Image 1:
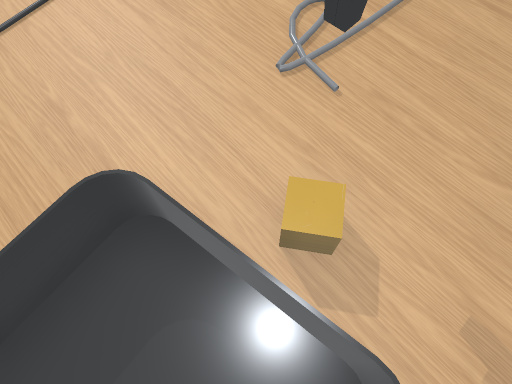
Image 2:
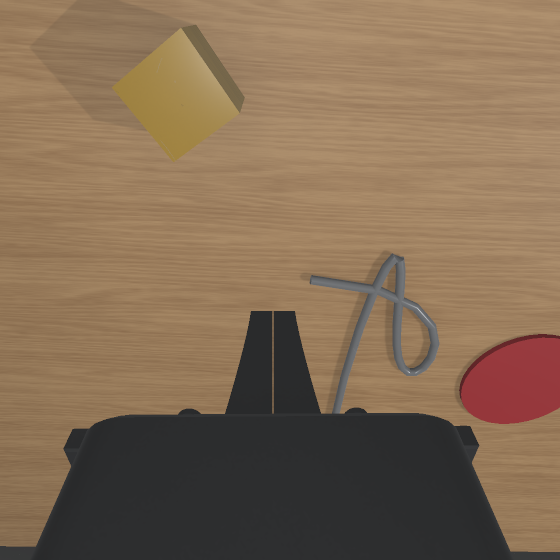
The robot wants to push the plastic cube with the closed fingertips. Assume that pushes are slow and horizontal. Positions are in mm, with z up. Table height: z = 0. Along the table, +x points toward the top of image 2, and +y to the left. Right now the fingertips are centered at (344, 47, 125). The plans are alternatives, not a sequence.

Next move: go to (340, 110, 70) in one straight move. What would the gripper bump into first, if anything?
Nothing

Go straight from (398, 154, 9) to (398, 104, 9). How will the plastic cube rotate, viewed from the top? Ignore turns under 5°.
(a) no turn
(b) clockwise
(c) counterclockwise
b

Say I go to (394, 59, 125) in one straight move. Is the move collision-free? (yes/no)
yes

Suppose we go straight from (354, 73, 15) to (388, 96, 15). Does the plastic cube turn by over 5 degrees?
Yes.

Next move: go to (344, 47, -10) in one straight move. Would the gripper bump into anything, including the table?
Yes.

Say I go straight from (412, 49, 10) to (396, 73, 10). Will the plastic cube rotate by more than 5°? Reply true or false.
true

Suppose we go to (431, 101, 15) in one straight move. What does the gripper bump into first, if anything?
The plastic cube

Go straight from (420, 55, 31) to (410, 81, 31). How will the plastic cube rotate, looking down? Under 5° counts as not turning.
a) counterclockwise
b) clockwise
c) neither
a

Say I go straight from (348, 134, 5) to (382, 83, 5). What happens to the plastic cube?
It slides, and turns counterclockwise by about 40° (seen from above).

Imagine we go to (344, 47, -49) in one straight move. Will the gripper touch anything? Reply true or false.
true
